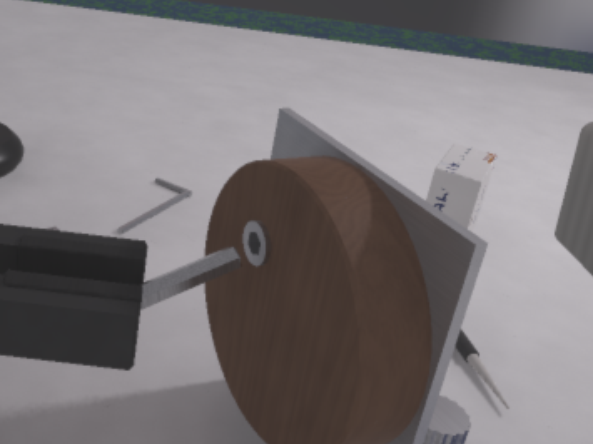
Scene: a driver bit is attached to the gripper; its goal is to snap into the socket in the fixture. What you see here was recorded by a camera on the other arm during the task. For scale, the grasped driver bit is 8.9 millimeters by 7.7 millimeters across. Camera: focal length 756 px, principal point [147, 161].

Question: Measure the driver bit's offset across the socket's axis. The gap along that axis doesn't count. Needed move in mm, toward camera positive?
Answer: 3 mm

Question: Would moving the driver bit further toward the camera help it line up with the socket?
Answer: Yes

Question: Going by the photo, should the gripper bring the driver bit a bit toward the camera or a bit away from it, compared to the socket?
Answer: A bit toward the camera, 3 mm.

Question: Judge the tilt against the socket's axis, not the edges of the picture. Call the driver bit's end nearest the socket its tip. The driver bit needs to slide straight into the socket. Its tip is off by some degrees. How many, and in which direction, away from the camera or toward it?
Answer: 8 degrees, toward the camera.

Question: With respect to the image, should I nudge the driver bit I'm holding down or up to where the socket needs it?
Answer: up

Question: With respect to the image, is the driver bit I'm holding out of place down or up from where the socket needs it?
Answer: down

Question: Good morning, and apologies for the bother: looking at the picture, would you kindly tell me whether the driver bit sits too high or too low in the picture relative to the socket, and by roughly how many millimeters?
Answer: Too low, by 4 mm

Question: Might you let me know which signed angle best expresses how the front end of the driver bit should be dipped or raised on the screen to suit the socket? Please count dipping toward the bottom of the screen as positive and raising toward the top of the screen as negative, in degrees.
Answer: +15°

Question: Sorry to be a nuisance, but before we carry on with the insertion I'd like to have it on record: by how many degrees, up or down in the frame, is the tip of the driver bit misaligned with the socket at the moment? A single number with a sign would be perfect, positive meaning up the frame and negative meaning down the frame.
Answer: +15°

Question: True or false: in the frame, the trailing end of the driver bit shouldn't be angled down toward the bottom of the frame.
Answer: True
